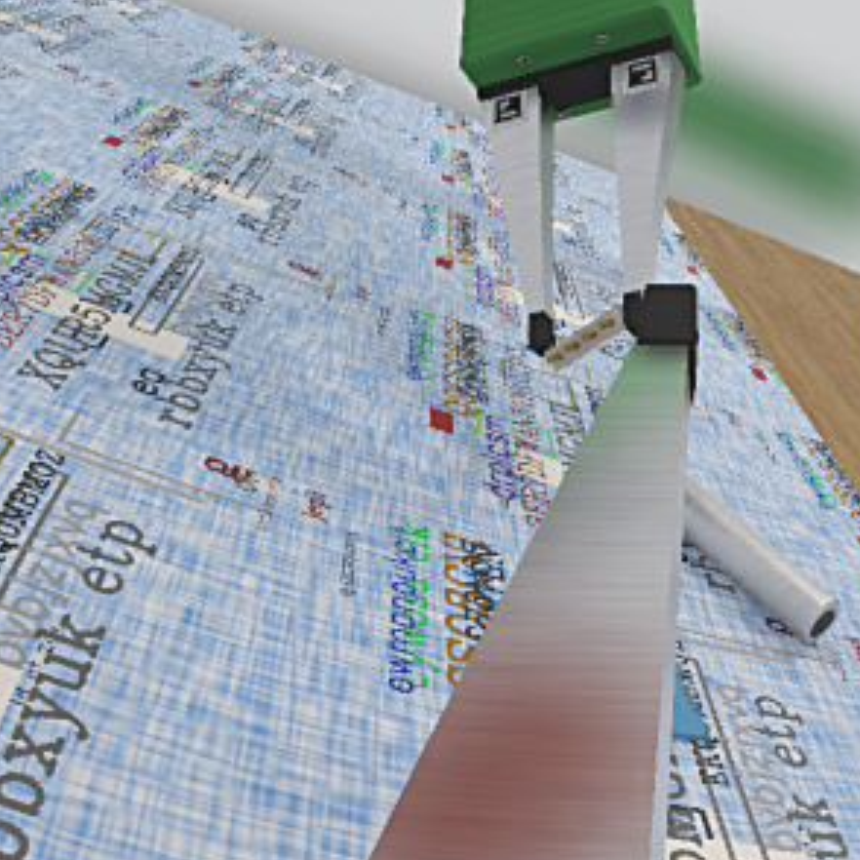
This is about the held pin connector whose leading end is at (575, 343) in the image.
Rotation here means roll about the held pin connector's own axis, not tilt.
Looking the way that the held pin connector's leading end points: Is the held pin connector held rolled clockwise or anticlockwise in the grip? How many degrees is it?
20.4° clockwise
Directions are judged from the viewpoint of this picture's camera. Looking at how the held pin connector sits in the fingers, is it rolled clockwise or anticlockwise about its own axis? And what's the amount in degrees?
20.4° anticlockwise
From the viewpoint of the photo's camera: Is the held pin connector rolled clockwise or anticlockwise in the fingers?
anticlockwise
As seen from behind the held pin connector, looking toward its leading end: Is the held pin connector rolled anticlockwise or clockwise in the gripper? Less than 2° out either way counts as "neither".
clockwise
